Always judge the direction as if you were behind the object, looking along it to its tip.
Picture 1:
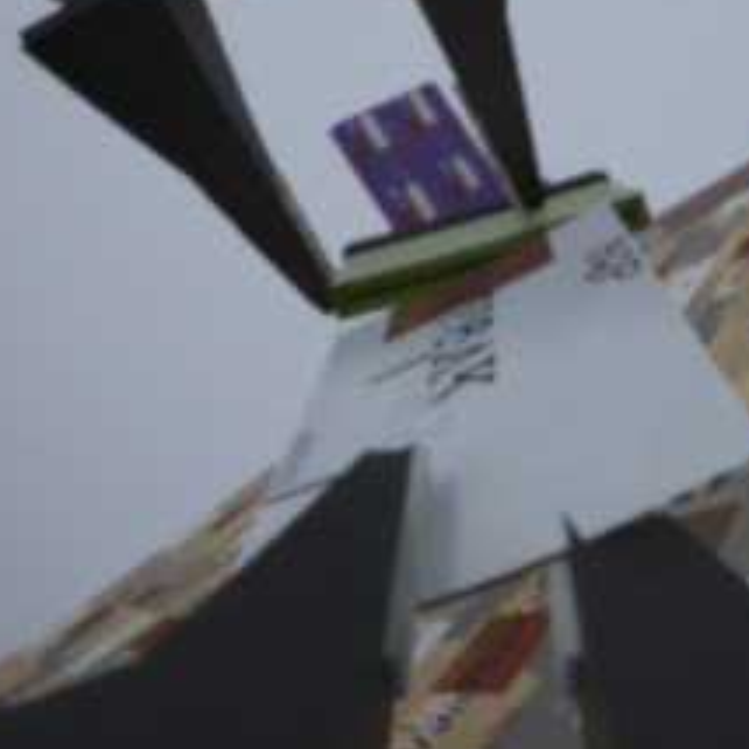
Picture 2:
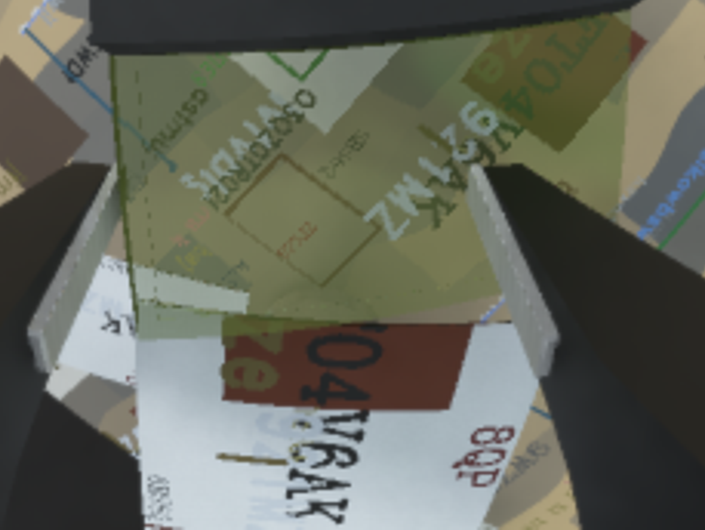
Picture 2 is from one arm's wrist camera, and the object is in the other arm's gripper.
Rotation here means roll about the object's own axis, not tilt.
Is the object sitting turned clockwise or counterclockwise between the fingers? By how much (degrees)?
counterclockwise, 27.0°
